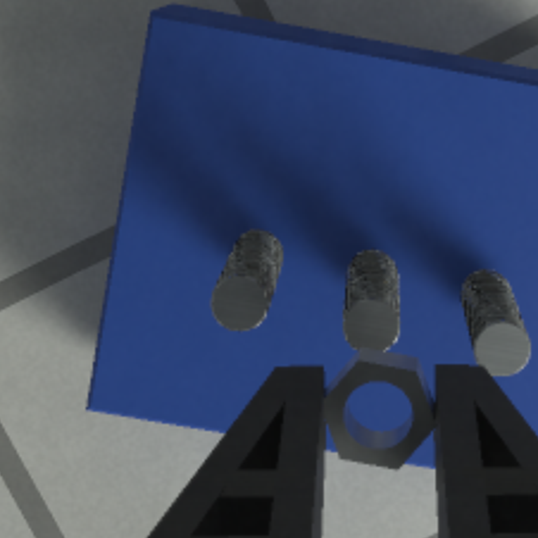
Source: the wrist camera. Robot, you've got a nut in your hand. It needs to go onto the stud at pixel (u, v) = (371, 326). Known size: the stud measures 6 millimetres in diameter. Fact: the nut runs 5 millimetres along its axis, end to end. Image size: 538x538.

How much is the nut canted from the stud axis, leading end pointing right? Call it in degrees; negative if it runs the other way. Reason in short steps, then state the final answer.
Leading end at (381, 399)
10 mm back along its center line: (375, 432)
If it were straight, that would be at (381, 435)
The difference has a component of 6.1 px left
At about 11.16 px/mm, that's 6.1 / 11.16 = 0.5 mm
Its tail end leans asin(0.5 / 10) = 3° that way, so its leading end points right
Final answer: +3
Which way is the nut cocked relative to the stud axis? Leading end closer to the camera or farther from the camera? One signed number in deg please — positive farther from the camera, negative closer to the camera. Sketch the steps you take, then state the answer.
Leading end at (381, 399)
10 mm back along its center line: (375, 432)
If it were straight, that would be at (381, 435)
The difference has a component of 3.3 px closer to the camera
At about 10.76 px/mm, that's 3.3 / 10.76 = 0.3 mm
Its tail end leans asin(0.3 / 10) = 2° that way, so its leading end points farther from the camera
Final answer: +2
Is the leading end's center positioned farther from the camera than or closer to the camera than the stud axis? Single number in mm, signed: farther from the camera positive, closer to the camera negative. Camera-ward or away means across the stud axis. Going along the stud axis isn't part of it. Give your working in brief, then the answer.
Leading end at (381, 399), stud at (371, 326)
Gap along the axis ≈ 5.5 mm
Pushed straight on, it lands at (380, 381)
Its miss has a component of 54.3 px farther from the camera
Scale that way ≈ 9.67 px/mm
Offset = 54.3 / 9.67 = 5.6 mm
Final answer: +5.6
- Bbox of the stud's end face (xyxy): [342, 298, 400, 354]
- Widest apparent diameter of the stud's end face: 57 px
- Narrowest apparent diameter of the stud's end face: 56 px
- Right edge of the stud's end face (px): (400, 326)
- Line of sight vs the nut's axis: 17°
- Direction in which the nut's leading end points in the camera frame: [0.04, -0.09, 1.00]
